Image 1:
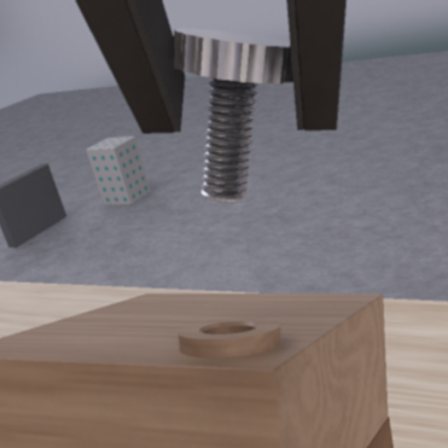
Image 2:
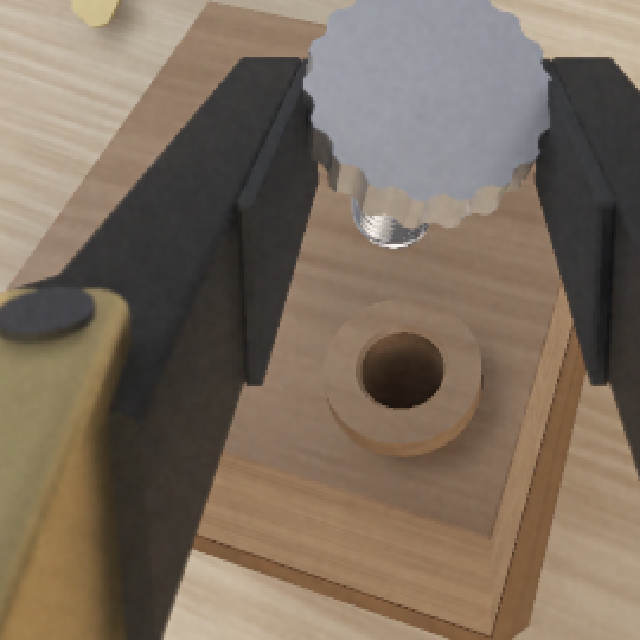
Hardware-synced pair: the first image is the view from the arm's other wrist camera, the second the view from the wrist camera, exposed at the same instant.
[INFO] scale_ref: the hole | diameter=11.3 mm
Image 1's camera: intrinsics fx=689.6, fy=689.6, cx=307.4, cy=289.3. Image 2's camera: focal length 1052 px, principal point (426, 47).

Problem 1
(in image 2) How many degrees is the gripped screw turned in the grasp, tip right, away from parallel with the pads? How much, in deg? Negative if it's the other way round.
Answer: -8
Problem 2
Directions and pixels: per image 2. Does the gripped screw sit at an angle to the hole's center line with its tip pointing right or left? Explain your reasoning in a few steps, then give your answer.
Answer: Tip at (391, 210)
30 mm back along its center line: (428, 92)
If it were straight, that would be at (371, 29)
The difference has a component of 48.3 px right
At about 10.22 px/mm, that's 48.3 / 10.22 = 4.7 mm
Its back end leans asin(4.7 / 30) = 9° that way, so its tip points left
So: Left
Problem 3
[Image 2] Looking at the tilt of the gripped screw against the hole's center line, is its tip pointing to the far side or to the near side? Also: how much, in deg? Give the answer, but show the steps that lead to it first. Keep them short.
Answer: Tip at (391, 210)
30 mm back along its center line: (428, 92)
If it were straight, that would be at (371, 29)
The difference has a component of 57.9 px to the near side
At about 7.24 px/mm, that's 57.9 / 7.24 = 8.0 mm
Its back end leans asin(8.0 / 30) = 15° that way, so its tip points to the far side
So: Far side, 15 degrees
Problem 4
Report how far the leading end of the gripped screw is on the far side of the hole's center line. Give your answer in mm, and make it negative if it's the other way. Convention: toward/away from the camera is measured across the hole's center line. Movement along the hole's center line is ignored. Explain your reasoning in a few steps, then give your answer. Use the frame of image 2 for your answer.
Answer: Image 2: tip at (391, 210), hole at (402, 367)
Image 1: tip at (224, 195), hole at (229, 327)
Let g be the gap along the axis, d the offset away from image 2's camera, and s the offset to the right in image 2
s ≈ 0.9 mm
In image 2 it looks 18.0 mm out along the axis: 0.48 g + 0.88 d - 0.01 s = 18.0
In image 1 it looks 27.8 mm out along the axis: 0.98 g + 0.2 d - 0.01 s = 27.8
Solving: g = 27.2 mm, d = 5.6 mm
So: 5.6
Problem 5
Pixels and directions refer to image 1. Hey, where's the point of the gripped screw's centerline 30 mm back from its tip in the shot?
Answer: (236, 46)
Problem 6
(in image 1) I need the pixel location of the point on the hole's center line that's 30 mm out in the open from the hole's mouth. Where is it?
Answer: (218, 182)
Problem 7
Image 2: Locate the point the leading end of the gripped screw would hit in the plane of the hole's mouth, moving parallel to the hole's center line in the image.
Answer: (404, 329)
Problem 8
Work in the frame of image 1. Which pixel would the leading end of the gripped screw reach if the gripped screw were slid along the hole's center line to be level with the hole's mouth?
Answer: (234, 322)
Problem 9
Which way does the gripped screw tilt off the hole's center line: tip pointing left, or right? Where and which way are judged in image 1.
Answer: Left
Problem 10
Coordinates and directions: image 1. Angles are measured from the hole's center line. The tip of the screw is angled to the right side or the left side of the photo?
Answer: It is angled to the left side.
